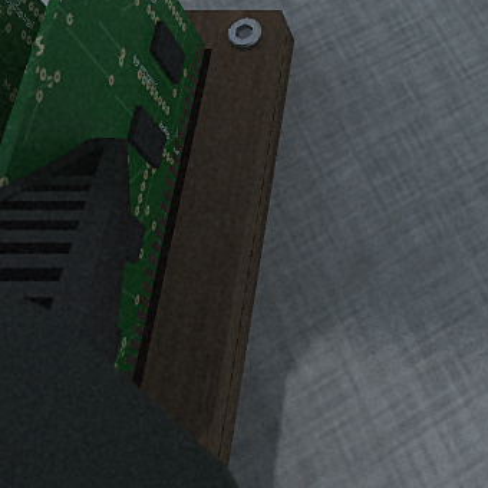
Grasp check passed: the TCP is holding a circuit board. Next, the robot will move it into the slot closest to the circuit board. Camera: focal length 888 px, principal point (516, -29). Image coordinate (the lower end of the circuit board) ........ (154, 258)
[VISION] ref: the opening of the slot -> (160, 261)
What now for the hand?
It's lined up and straight, so push it straight in.

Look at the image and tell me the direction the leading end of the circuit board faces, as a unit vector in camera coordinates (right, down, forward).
[-0.01, 0.55, 0.84]

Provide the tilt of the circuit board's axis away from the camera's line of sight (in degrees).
26

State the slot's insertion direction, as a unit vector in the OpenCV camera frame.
[0.00, 0.55, 0.84]

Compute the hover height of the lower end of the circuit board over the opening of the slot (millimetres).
2.0

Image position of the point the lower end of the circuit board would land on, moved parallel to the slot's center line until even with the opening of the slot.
(158, 261)

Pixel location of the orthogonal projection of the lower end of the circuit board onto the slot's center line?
(155, 257)
